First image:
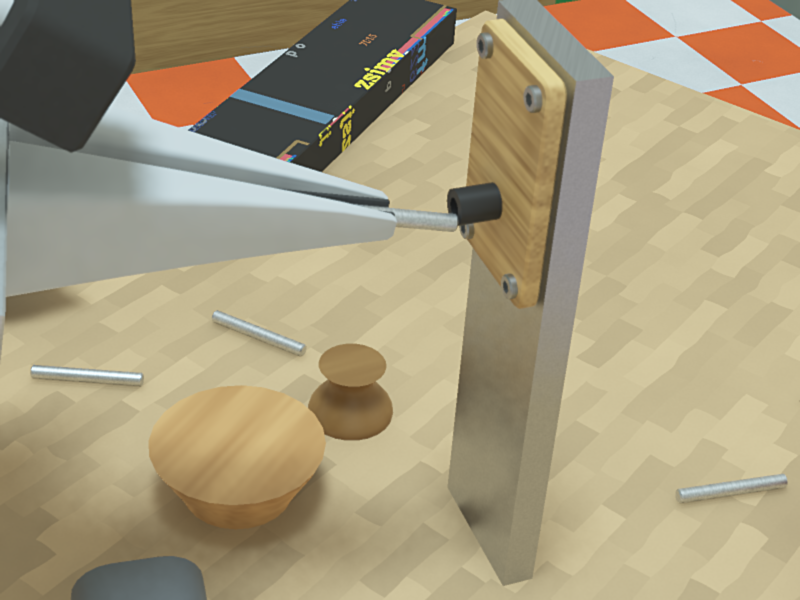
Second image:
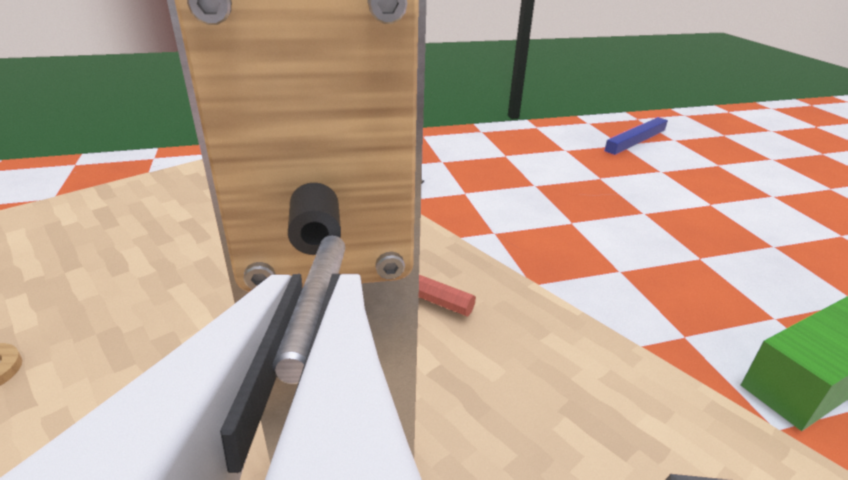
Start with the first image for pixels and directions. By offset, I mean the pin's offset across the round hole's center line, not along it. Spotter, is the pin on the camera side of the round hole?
Yes
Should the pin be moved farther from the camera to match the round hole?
Yes
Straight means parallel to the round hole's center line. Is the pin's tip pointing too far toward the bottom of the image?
Yes
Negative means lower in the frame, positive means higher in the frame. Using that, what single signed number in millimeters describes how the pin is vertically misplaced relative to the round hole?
-4.0 mm
